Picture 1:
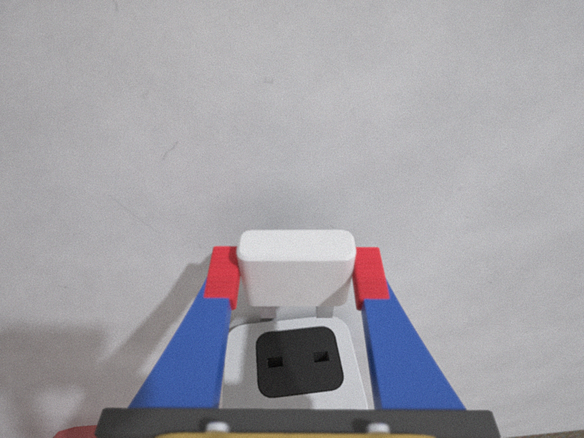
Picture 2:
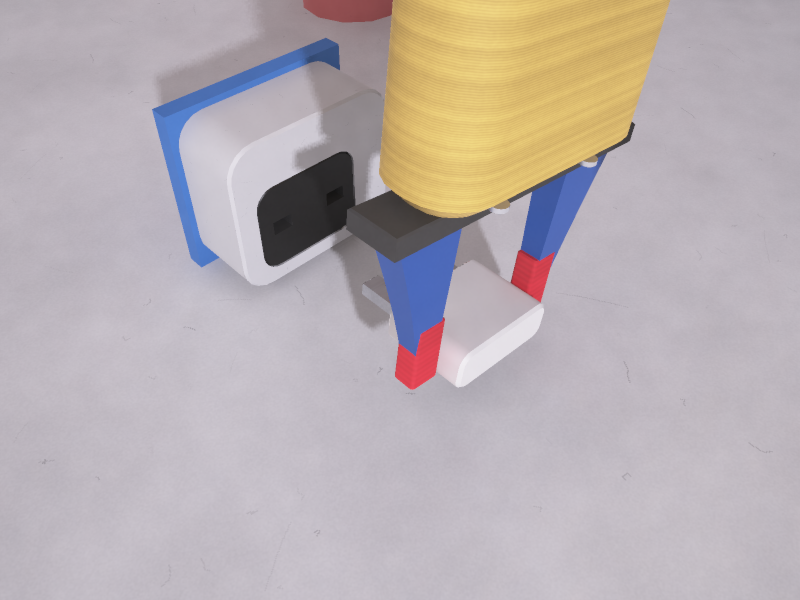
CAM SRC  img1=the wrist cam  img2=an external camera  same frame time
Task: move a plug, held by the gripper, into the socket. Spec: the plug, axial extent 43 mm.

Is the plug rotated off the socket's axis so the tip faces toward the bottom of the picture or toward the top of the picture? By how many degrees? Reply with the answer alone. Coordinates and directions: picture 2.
0°
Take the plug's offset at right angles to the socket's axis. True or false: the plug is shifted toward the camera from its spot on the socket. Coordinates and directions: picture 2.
False
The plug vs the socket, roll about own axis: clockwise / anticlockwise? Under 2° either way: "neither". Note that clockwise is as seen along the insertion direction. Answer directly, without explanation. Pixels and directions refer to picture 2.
clockwise
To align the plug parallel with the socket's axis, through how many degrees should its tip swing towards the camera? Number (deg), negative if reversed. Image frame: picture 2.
-1
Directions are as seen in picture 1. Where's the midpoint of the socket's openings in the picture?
[298, 359]
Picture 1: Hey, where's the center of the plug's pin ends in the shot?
[296, 314]
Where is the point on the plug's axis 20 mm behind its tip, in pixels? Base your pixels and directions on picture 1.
[296, 285]
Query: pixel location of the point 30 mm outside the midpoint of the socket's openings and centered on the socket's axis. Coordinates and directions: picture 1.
[299, 328]
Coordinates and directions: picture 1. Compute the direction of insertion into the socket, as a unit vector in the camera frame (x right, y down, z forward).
[0.00, 0.71, 0.71]
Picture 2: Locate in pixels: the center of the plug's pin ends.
[395, 269]
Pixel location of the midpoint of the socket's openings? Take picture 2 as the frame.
[309, 209]
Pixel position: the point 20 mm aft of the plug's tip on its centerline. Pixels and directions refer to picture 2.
[443, 303]
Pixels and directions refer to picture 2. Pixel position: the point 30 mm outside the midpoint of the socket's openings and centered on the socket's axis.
[371, 253]
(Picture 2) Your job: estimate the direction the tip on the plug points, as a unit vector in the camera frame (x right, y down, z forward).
[-0.71, -0.52, 0.49]
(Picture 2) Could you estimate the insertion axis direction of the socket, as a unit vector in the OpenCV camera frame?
[-0.70, -0.51, 0.49]
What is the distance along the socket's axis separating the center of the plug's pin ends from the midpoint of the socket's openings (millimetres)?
39.5
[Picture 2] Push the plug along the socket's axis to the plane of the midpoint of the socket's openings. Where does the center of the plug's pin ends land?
[312, 210]
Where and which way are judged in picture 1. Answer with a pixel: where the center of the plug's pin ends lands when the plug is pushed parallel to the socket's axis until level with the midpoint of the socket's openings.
[295, 357]
